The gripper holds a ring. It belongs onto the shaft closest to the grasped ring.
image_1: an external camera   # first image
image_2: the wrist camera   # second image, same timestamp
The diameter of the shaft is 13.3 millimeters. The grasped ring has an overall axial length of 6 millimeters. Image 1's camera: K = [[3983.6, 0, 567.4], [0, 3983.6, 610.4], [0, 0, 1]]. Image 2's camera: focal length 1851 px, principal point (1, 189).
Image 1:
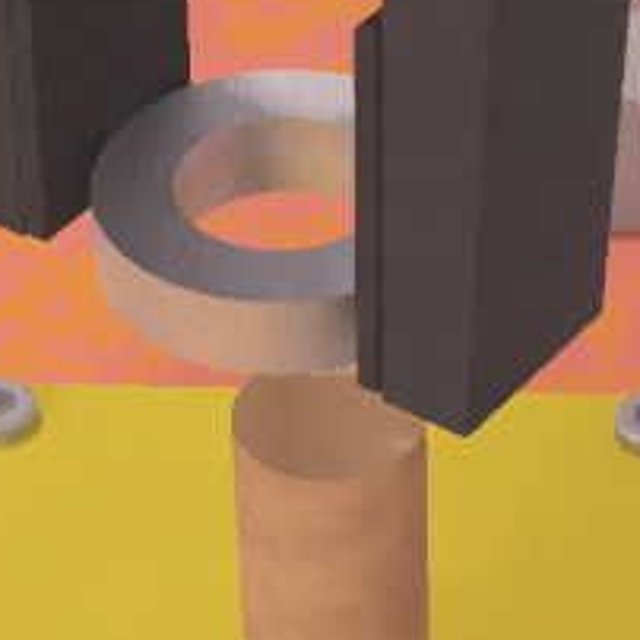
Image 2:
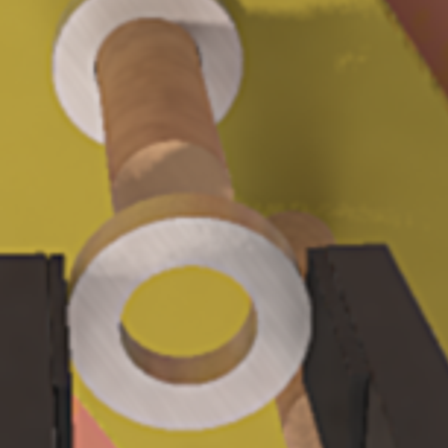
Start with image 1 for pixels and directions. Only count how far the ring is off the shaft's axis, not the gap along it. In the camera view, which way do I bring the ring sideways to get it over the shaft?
To the right

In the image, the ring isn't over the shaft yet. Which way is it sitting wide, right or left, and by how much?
Left, 2.4 mm

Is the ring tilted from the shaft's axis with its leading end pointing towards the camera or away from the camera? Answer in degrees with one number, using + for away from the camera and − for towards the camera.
-0.7

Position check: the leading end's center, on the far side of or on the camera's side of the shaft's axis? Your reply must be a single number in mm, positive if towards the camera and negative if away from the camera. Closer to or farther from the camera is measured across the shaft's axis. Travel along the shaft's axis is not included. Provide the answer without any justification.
3.1

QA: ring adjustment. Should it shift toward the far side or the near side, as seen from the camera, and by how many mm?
Far side, 3.1 mm
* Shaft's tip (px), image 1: (328, 414)
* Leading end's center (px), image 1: (286, 256)
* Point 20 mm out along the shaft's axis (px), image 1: (320, 180)
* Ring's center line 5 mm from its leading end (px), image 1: (283, 194)
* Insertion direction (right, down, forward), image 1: [-0.02, 0.72, 0.70]
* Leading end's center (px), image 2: (184, 298)
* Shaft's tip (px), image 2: (171, 196)
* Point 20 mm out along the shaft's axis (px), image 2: (187, 282)
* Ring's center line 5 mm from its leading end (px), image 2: (187, 321)
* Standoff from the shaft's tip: 16.3 mm
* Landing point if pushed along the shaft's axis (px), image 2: (171, 227)
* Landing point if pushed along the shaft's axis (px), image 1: (294, 445)

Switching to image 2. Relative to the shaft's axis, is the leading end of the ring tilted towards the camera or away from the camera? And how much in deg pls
Away, 0.5 deg

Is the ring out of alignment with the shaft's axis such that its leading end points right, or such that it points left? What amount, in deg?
Right, 0.5 deg
